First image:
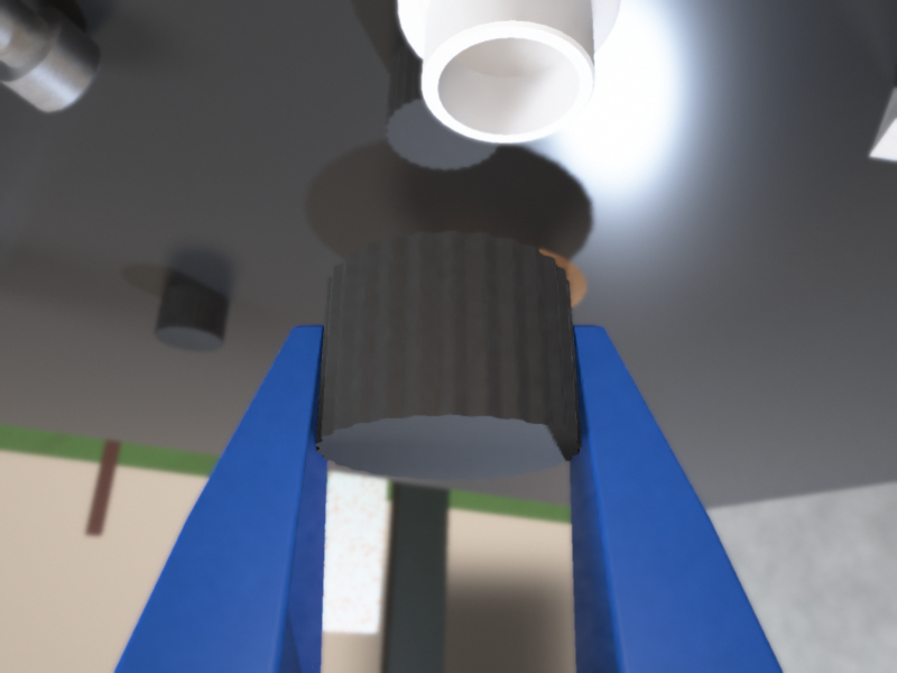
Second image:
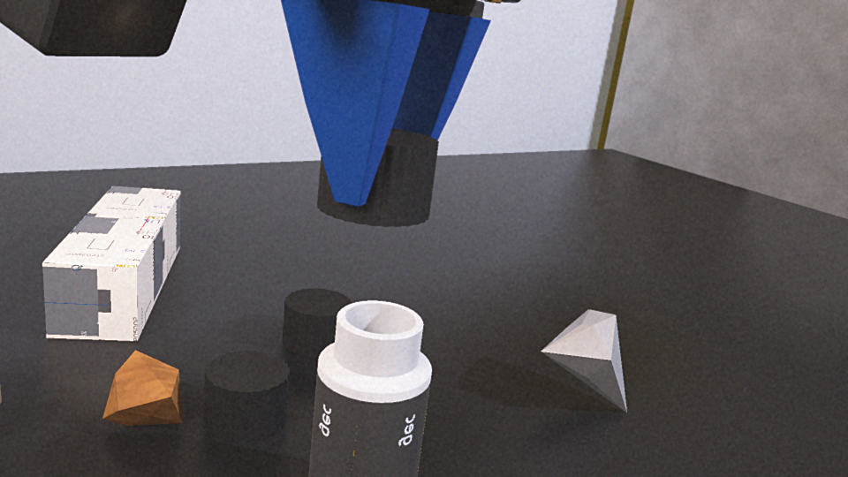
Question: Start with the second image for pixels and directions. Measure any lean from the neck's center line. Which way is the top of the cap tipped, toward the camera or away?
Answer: away

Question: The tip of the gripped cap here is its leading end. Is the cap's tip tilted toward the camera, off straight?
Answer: Yes.

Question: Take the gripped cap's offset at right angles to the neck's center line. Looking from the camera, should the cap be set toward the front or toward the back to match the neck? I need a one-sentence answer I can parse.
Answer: It should be set toward the back.

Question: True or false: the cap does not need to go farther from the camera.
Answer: False

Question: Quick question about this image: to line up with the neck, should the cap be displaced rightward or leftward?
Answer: It should be displaced rightward.

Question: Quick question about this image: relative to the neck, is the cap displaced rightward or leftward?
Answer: It's displaced leftward.

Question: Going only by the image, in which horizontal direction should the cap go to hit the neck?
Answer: Rightward
